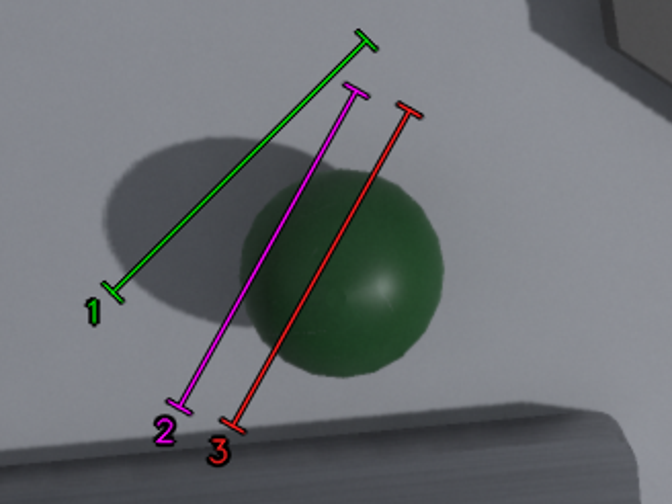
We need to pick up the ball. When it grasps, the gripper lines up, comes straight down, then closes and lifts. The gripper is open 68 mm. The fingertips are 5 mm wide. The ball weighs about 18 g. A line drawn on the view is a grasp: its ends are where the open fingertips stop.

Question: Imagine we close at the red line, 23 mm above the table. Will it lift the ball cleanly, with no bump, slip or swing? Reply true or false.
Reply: true
